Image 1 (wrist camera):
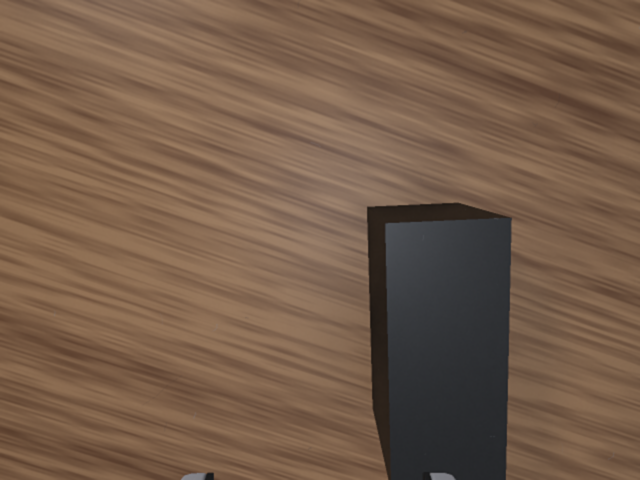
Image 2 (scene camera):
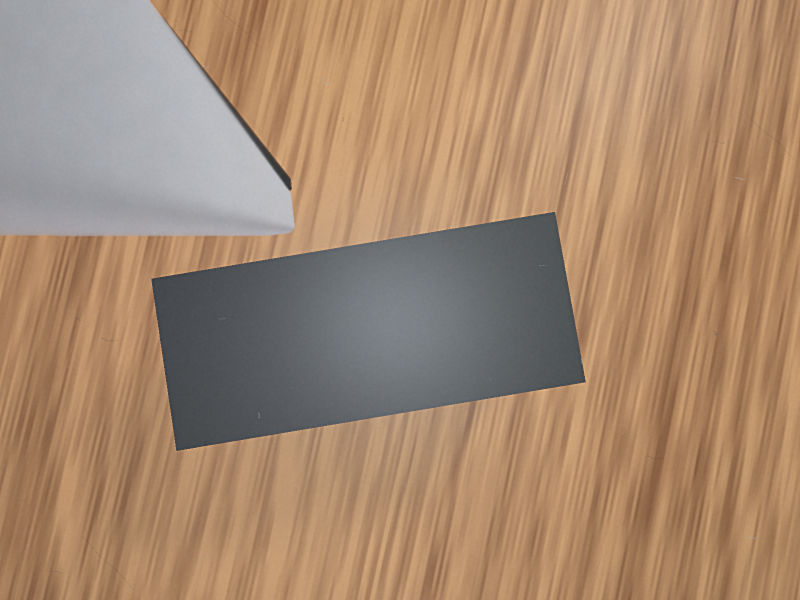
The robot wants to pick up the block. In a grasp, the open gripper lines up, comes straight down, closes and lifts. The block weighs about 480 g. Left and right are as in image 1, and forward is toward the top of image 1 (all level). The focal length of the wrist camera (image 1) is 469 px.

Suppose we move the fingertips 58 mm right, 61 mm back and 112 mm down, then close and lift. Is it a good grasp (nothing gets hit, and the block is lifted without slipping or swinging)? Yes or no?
No
